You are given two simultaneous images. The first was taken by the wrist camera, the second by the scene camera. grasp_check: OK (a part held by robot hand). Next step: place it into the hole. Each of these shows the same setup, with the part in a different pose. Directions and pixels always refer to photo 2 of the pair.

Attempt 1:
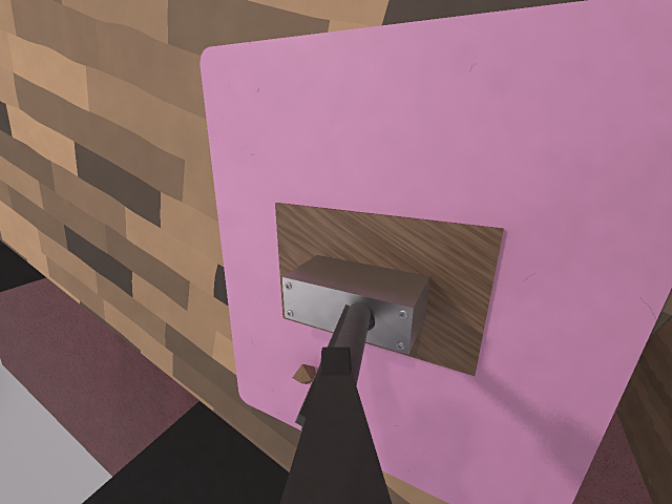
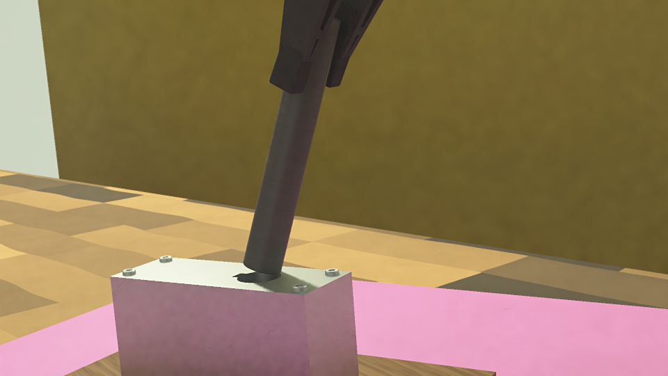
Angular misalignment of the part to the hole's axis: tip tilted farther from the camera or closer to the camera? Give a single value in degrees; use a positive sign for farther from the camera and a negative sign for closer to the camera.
3
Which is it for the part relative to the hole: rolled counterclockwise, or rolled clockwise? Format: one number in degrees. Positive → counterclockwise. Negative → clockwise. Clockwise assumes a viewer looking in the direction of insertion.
-23
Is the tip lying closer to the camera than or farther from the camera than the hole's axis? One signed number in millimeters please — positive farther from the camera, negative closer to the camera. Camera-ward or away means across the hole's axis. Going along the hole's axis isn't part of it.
5.0
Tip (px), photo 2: (261, 267)
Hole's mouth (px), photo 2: (259, 276)
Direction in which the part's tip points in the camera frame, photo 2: [-0.23, 0.96, 0.18]

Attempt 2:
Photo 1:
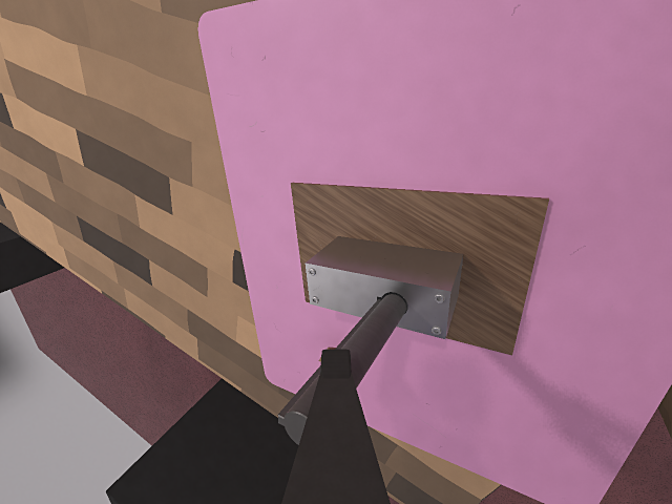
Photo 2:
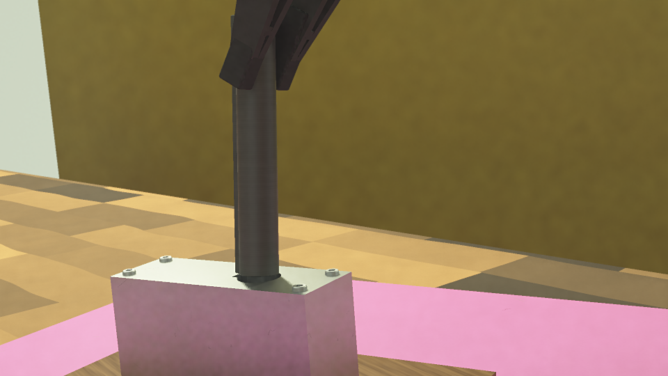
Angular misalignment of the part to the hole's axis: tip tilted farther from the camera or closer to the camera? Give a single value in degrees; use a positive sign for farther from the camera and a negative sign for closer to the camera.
-6
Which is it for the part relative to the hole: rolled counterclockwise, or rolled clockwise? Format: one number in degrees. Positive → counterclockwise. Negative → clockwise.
-1
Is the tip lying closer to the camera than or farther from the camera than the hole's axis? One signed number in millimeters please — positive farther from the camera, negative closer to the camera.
-0.3
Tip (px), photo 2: (259, 274)
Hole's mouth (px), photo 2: (259, 276)
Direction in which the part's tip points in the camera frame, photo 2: [0.01, 1.00, 0.05]

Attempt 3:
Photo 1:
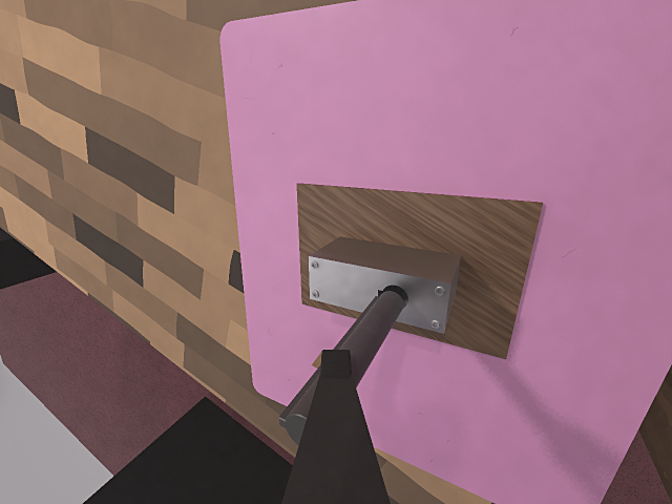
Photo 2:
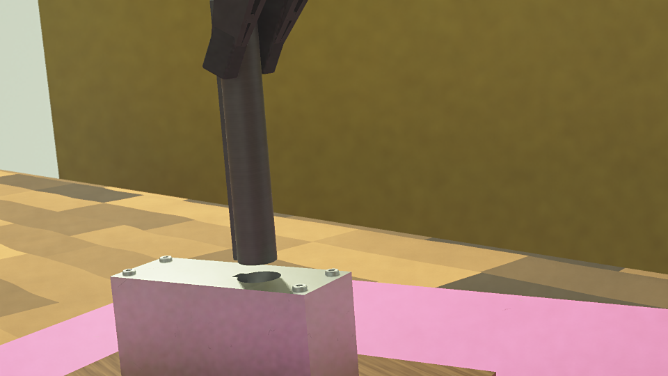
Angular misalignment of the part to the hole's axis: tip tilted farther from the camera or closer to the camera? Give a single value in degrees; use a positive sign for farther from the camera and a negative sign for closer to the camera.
0
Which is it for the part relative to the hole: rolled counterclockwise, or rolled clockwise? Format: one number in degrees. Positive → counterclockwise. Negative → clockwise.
0
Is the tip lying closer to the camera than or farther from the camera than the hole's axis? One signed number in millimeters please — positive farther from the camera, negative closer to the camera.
0.0
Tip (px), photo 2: (257, 260)
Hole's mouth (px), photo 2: (259, 276)
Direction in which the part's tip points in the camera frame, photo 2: [0.07, 0.98, 0.16]

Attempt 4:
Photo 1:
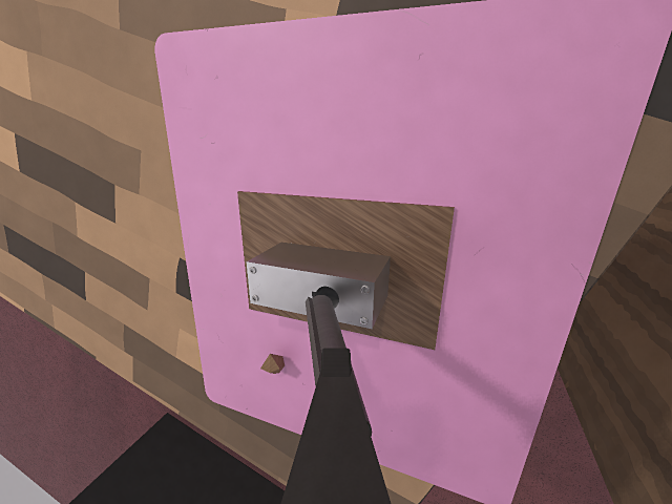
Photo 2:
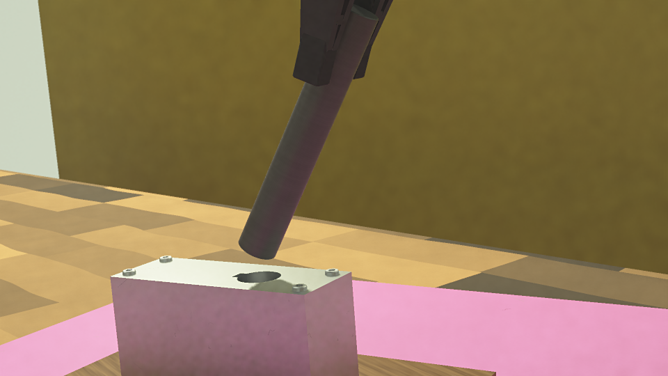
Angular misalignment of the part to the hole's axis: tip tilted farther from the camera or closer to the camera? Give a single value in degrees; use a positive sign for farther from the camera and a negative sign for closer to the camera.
15
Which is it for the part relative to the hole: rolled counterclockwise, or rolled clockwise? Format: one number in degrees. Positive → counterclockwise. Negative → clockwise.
-30
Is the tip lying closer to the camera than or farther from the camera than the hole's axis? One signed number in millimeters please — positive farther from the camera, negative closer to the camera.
0.0
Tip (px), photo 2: (256, 249)
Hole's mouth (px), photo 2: (259, 276)
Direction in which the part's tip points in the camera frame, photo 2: [-0.38, 0.86, 0.34]

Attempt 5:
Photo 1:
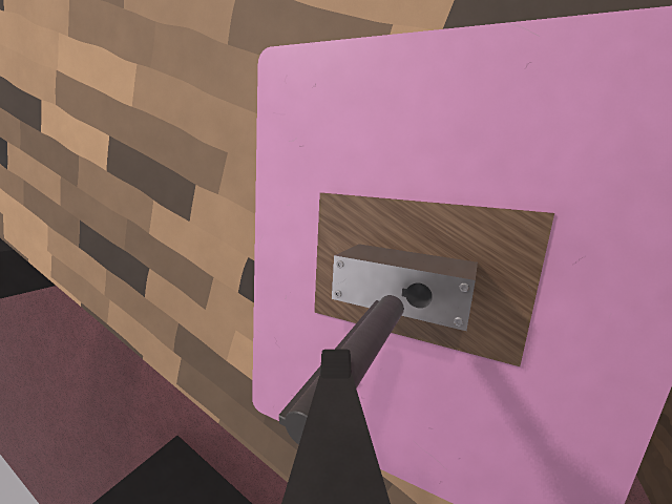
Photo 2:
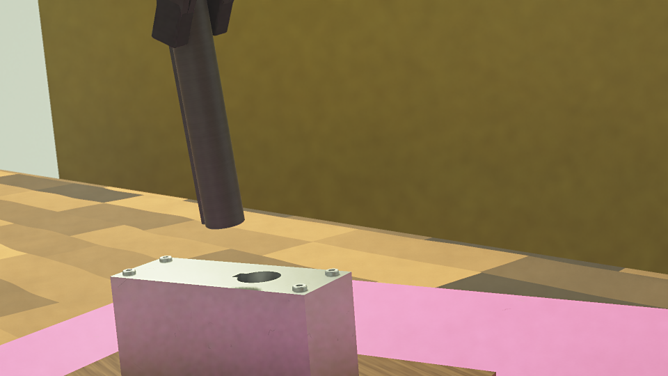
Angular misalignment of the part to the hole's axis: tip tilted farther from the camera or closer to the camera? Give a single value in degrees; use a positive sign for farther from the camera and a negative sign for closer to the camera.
3
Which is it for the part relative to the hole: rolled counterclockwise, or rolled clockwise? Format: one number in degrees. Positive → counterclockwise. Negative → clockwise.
0
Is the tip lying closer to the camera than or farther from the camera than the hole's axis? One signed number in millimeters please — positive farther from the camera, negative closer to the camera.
5.2
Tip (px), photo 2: (225, 223)
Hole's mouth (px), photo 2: (259, 276)
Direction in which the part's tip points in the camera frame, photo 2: [0.15, 0.96, 0.23]

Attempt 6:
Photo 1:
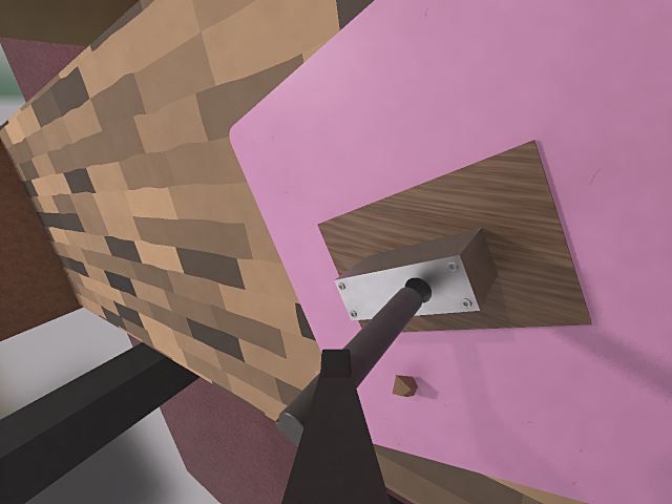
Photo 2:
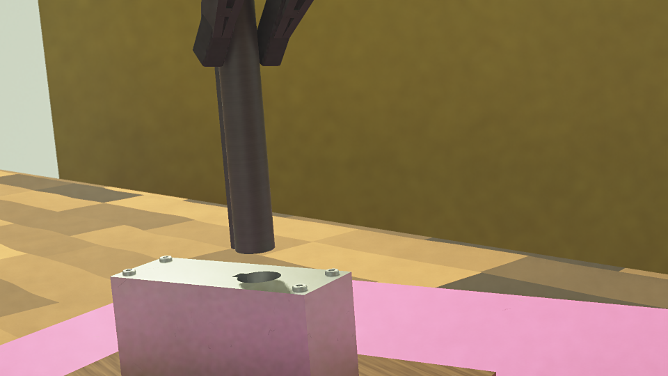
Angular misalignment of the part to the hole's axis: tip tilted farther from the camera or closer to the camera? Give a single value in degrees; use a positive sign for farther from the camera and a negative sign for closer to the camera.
0
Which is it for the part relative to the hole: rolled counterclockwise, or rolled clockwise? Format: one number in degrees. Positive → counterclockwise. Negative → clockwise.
0
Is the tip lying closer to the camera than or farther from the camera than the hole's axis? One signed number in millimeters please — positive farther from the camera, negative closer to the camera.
0.4
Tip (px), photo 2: (255, 249)
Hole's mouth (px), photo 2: (259, 276)
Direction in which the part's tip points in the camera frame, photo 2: [0.07, 0.98, 0.17]
